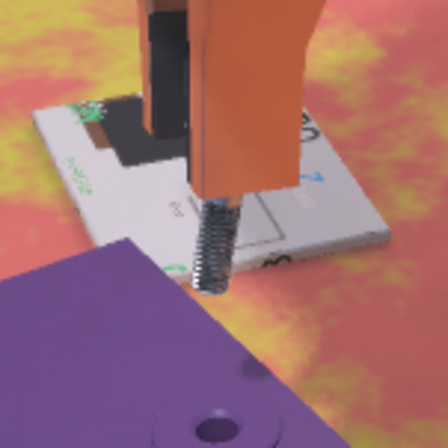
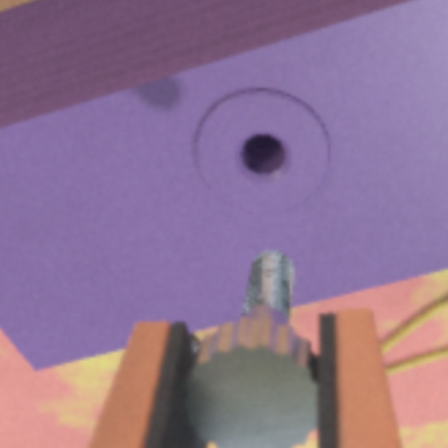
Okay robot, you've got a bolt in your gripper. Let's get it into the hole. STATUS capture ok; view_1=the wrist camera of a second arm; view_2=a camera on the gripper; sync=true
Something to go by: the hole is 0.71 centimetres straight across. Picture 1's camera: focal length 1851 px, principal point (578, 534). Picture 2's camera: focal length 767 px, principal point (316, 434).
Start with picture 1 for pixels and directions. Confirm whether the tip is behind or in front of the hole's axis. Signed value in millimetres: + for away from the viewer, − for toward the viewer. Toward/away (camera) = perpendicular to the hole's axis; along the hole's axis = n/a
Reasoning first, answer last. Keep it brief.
Picture 1: tip at (208, 287), hole at (216, 425)
Picture 2: tip at (272, 270), hole at (263, 158)
Let g be the gap along the axis, d the offset away from picture 1's camera, and s the offset to the right in picture 1
s ≈ 1.0 mm
In picture 1 it looks 21.4 mm out along the axis: 0.78 g + 0.62 d = 21.4
In picture 2 it looks 1.0 mm across the axis (right is positive): -0.99 d + 0.16 s = 1.0
Solving: g = 28.1 mm, d = -0.8 mm
=> -0.8
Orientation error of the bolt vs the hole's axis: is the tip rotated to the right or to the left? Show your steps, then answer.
Tip at (208, 287)
10 mm back along its center line: (218, 229)
If it were straight, that would be at (203, 232)
The difference has a component of 15.1 px to the right
At about 6.69 px/mm, that's 15.1 / 6.69 = 2.3 mm
Its rear end leans asin(2.3 / 10) = 13° that way, so its tip points to the left
=> Left
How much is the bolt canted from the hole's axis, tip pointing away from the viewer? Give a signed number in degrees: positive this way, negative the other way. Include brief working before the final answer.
Tip at (208, 287)
10 mm back along its center line: (218, 229)
If it were straight, that would be at (203, 232)
The difference has a component of 4.3 px away from the viewer
At about 3.59 px/mm, that's 4.3 / 3.59 = 1.2 mm
Its rear end leans asin(1.2 / 10) = 7° that way, so its tip points toward the viewer
=> -7
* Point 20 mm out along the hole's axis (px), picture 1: (206, 327)
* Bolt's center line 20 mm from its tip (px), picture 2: (261, 348)
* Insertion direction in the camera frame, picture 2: [-0.05, -0.78, 0.62]
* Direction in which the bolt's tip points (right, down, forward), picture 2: [0.02, -0.61, 0.79]
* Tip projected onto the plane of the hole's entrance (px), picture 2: (269, 153)
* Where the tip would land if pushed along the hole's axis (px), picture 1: (222, 428)
